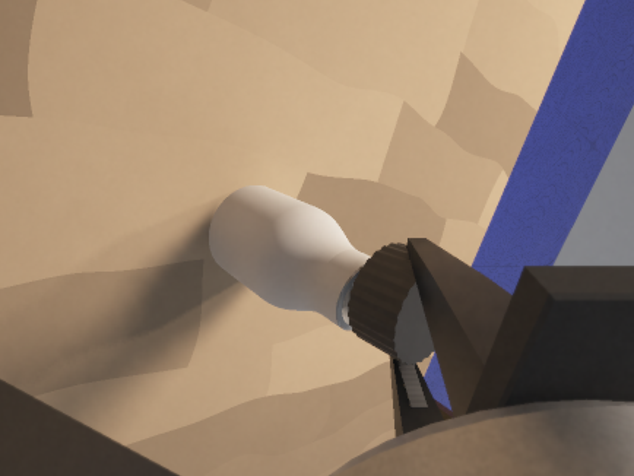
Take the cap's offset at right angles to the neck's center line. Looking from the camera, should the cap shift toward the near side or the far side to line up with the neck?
Far side
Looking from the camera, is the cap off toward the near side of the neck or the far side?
Near side
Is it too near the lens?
Yes
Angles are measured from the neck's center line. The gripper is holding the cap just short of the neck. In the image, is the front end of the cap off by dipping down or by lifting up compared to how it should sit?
down
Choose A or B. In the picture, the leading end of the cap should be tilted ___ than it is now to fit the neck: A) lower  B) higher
B
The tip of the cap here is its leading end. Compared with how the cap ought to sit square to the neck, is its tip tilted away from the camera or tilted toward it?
Away from the camera
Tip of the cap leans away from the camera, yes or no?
Yes
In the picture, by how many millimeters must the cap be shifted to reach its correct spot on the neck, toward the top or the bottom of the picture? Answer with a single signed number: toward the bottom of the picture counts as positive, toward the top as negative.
+4.6 mm
